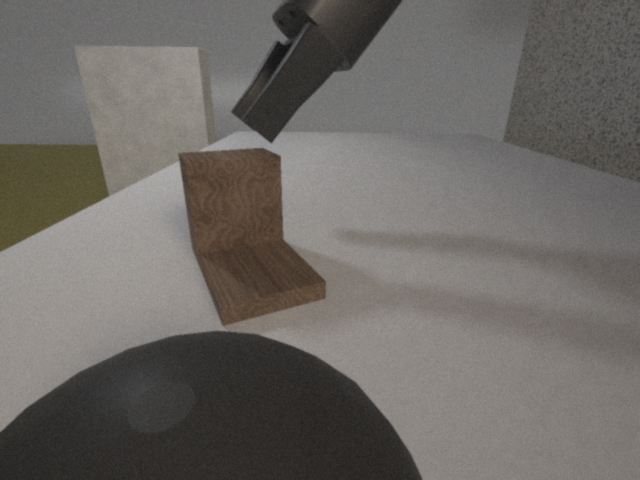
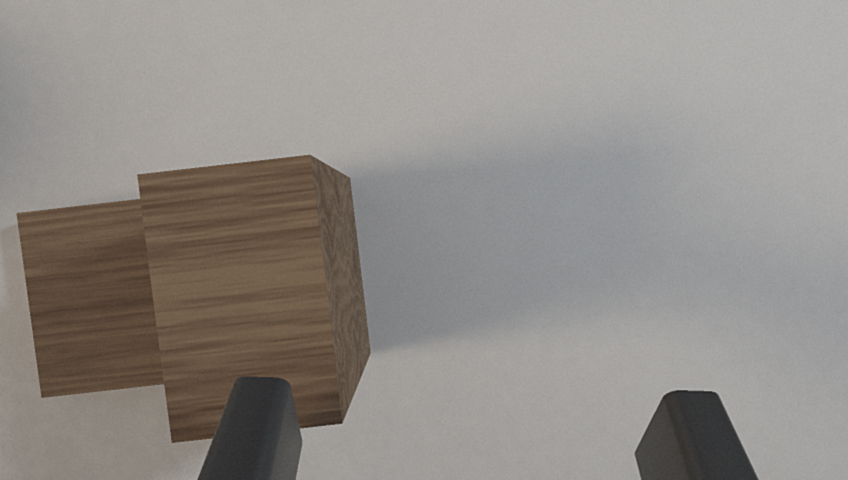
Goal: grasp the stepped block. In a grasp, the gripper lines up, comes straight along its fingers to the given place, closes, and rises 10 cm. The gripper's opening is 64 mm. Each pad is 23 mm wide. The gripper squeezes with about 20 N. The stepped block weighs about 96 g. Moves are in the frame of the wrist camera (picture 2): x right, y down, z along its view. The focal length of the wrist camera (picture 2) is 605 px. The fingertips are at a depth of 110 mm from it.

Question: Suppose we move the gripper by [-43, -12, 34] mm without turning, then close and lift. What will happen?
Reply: It's held firmly, and lifts cleanly.

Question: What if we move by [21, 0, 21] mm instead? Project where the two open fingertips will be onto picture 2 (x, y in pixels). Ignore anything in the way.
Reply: [414, 387] and [708, 396]

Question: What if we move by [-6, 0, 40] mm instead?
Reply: [306, 368] and [563, 376]
